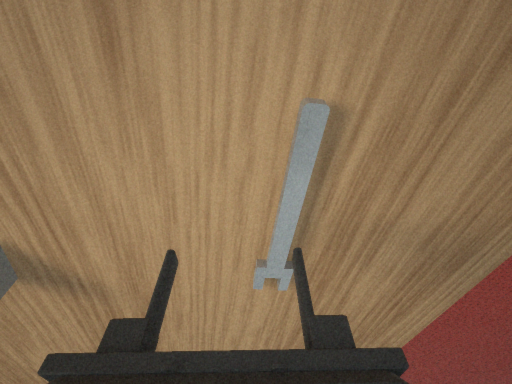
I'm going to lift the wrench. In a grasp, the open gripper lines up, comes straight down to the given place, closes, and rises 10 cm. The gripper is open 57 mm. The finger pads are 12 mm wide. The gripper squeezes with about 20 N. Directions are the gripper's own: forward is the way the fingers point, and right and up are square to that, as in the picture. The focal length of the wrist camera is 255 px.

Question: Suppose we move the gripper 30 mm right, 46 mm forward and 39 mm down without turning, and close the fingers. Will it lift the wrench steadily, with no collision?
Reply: Yes
